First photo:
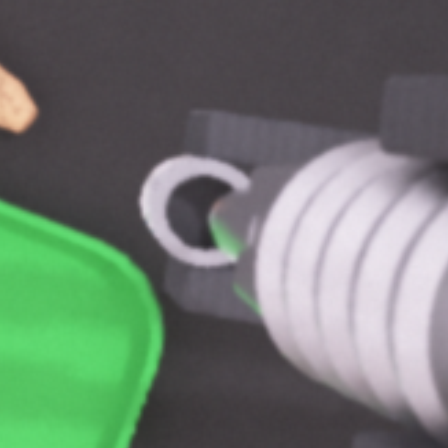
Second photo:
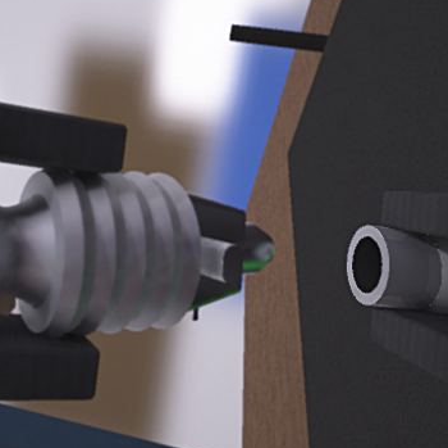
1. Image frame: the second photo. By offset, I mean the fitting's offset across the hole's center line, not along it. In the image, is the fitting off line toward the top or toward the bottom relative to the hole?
Toward the top
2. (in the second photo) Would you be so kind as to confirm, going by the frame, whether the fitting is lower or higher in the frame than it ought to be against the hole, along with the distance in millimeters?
Higher, 1.0 mm
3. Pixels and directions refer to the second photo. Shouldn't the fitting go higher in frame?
No
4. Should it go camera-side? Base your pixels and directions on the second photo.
No.
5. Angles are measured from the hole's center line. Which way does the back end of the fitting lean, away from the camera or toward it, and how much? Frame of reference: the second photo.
Toward the camera, 26 degrees.
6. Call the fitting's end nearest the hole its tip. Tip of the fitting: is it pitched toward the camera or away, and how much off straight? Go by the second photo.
Away, 26°
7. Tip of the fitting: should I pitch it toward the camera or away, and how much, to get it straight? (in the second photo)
Toward, 26°
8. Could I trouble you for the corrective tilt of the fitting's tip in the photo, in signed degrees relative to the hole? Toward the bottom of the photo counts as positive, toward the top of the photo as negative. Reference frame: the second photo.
+5°
